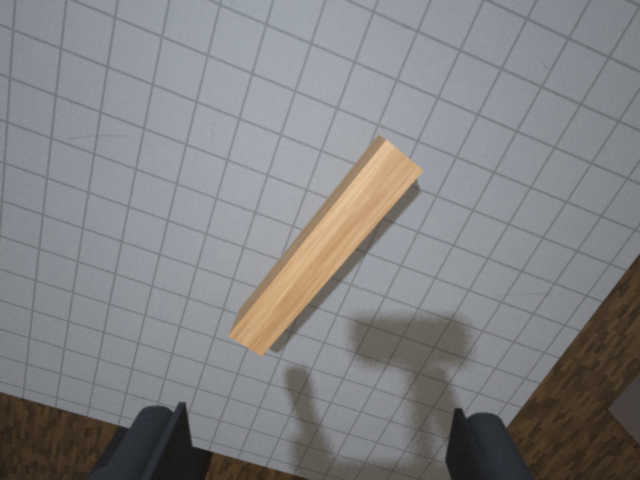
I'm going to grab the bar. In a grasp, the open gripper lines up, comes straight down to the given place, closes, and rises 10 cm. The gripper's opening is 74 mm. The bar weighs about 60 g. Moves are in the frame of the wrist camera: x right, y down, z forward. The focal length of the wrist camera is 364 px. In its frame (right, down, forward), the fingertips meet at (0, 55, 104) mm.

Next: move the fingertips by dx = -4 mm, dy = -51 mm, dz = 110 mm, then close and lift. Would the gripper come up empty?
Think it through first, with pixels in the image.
Open fingertips: (250, 244) and (376, 246)
Their height above the table: 11 mm
Way in: clear.
The fingers overlap it by 19 mm from their tips.
Width at the pads: 43 mm
Once gripped, the pads press on it head-on.
Weight: about 60 g
Center of mass: (317, 250), 2 mm horizontally from the middle of where it's gripped
The pads can hold that.
Answer: No.

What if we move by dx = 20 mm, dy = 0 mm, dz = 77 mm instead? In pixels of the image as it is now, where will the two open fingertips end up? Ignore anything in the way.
(285, 348) and (433, 351)

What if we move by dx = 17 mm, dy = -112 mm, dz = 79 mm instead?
(279, 125) and (426, 127)

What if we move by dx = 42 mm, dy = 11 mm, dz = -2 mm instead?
(337, 468) and (601, 474)

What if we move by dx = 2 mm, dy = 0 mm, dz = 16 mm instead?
(213, 403) and (437, 408)

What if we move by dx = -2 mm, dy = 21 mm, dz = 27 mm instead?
(211, 447) and (417, 451)

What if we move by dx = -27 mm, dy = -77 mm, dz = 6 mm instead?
(108, 164) and (352, 167)

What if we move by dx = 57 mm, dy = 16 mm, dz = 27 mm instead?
(376, 435) and (583, 439)

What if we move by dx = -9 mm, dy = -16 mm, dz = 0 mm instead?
(157, 371) and (415, 376)
